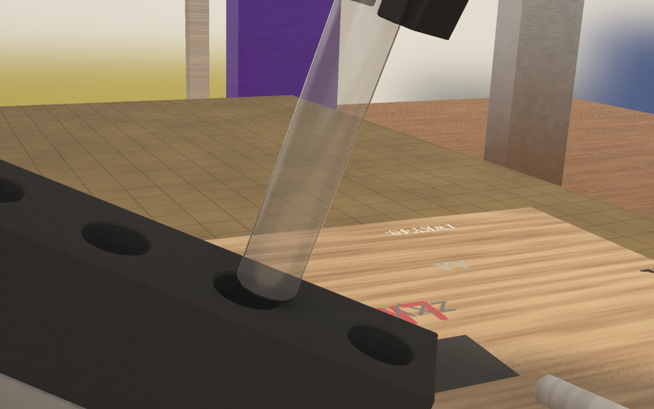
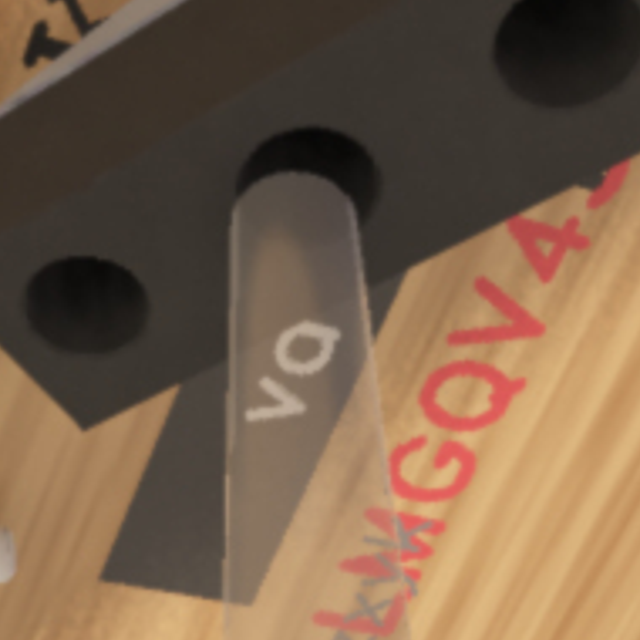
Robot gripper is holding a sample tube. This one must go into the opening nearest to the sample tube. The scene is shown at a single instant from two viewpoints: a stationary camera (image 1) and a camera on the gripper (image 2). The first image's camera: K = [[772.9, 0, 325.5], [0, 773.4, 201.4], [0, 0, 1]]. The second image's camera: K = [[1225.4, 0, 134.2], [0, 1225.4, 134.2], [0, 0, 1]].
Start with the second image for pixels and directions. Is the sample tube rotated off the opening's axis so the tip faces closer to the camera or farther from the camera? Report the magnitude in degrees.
Farther, 0.6°

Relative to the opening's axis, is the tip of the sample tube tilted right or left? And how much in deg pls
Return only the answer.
Right, 1.3°

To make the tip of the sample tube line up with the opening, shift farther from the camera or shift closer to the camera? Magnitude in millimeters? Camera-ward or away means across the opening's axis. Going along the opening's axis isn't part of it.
Closer, 3.9 mm

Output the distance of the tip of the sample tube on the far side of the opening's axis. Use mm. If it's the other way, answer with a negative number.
+3.9
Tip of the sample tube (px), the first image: [265, 285]
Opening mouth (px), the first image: [247, 289]
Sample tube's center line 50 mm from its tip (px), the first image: [326, 122]
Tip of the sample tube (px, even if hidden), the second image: [293, 220]
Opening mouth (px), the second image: [309, 187]
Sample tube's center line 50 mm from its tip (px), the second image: [308, 485]
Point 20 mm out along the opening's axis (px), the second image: [319, 274]
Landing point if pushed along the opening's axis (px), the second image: [292, 211]
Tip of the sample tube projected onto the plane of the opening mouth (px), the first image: [263, 292]

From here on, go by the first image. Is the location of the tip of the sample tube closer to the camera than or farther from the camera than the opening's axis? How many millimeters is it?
Farther, 1.7 mm

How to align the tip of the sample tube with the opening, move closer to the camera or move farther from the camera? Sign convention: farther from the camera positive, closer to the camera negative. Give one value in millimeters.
-1.7

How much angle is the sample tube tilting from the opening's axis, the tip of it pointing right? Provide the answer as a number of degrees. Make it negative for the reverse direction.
-0.7
